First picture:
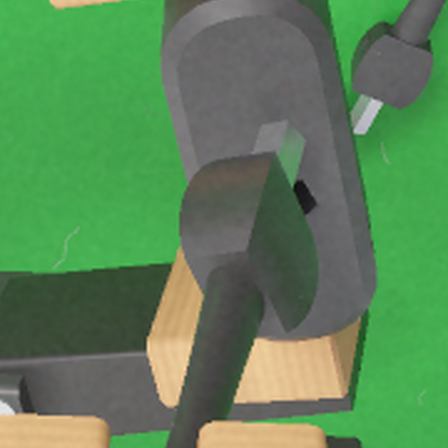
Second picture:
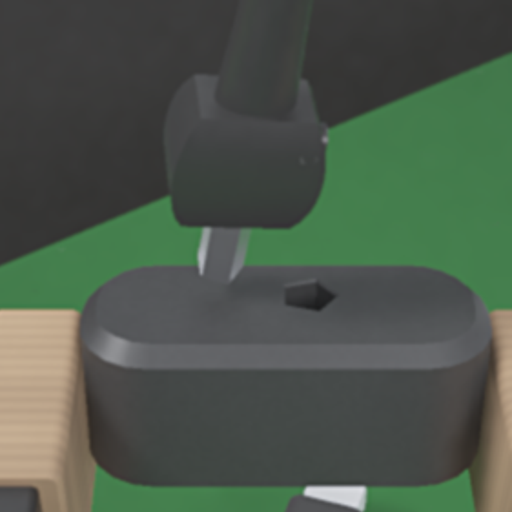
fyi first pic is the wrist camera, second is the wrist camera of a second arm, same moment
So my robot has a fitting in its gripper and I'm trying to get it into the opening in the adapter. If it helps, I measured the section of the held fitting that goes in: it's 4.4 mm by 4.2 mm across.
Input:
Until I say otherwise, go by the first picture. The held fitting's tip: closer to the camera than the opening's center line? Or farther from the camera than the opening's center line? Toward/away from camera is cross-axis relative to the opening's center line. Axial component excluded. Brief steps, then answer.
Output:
The first picture: tip at (281, 136), opening at (290, 202)
The second picture: tip at (218, 267), opening at (308, 294)
Let g be the gap along the axis, d the offset away from the first picture's camera, and s the offset to the right in the first picture
s ≈ -0.4 mm
In the first picture it looks -6.3 mm out along the axis: 0.5 g + 0.86 d = -6.3
In the second picture it looks 2.3 mm out along the axis: 0.82 g - 0.04 d + 0.56 s = 2.3
Solving: g = 2.6 mm, d = -8.9 mm
Answer: Closer
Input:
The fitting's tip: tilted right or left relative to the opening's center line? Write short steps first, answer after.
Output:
Tip at (281, 136)
30 mm back along its center line: (215, 367)
If it were straight, that would be at (293, 314)
The difference has a component of 82.4 px left
At about 12.41 px/mm, that's 82.4 / 12.41 = 6.6 mm
Its back end leans asin(6.6 / 30) = 13° that way, so its tip points right
Answer: Right
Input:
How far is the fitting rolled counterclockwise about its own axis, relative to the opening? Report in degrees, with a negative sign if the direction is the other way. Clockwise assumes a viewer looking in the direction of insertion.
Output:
8
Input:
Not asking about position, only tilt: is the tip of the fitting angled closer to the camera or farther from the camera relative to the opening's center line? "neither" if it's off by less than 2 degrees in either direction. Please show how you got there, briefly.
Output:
Tip at (281, 136)
30 mm back along its center line: (215, 367)
If it were straight, that would be at (293, 314)
The difference has a component of 58.0 px farther from the camera
At about 10.19 px/mm, that's 58.0 / 10.19 = 5.7 mm
Its back end leans asin(5.7 / 30) = 11° that way, so its tip points closer to the camera
Answer: Closer
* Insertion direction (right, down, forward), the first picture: [0.08, -0.51, 0.86]
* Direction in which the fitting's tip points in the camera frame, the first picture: [0.27, -0.66, 0.70]
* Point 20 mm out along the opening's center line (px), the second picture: (314, 109)
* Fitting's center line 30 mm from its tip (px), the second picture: (272, 19)
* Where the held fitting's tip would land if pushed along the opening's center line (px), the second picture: (218, 290)
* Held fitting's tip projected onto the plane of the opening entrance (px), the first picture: (280, 123)
